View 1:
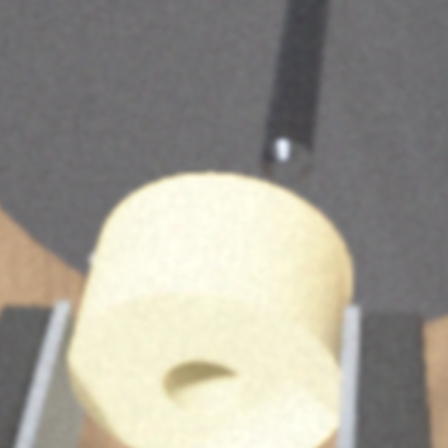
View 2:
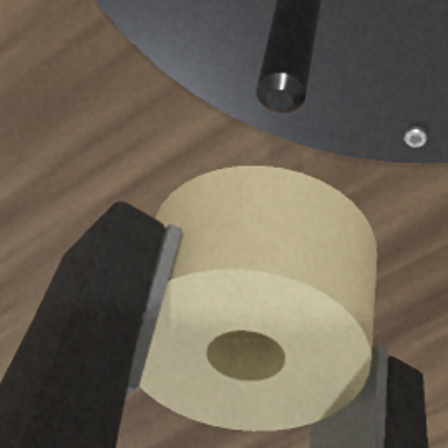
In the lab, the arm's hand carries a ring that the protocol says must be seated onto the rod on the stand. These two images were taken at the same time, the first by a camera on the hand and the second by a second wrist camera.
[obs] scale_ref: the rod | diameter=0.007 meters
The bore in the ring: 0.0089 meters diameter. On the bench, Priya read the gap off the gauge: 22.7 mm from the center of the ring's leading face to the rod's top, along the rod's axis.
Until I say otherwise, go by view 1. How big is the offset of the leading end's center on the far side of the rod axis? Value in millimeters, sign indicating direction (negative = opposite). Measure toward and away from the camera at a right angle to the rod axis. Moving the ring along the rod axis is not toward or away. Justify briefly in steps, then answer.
View 1: leading end at (224, 270), rod at (285, 170)
View 2: leading end at (265, 249), rod at (279, 100)
Let g be the gap along the axis, d the offset away from view 1's camera, and s the offset to the right in view 1
s ≈ -5.4 mm
In view 1 it looks 11.9 mm out along the axis: 0.65 g + 0.76 d + 0.02 s = 11.9
In view 2 it looks 18.9 mm out along the axis: 0.61 g - 0.61 d - 0.51 s = 18.9
Solving: g = 22.8 mm, d = -3.7 mm
Final answer: -3.7

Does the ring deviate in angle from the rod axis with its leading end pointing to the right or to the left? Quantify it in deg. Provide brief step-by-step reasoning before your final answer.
Leading end at (224, 270)
10 mm back along its center line: (213, 337)
If it were straight, that would be at (213, 337)
The difference has a component of 0.0 px to the left
At about 9.5 px/mm, that's 0.0 / 9.5 = 0.0 mm
Its back end leans asin(0.0 / 10) = 0° that way
Final answer: 0°
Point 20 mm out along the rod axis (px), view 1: (271, 282)
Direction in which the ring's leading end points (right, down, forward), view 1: [0.00, -0.62, 0.78]
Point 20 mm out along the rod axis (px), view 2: (260, 196)
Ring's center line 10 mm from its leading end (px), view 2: (254, 309)
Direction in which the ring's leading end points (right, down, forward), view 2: [0.00, -0.62, 0.78]
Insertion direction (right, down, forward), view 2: [0.00, -0.62, 0.78]
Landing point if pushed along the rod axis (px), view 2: (285, 136)
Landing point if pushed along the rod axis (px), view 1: (246, 141)
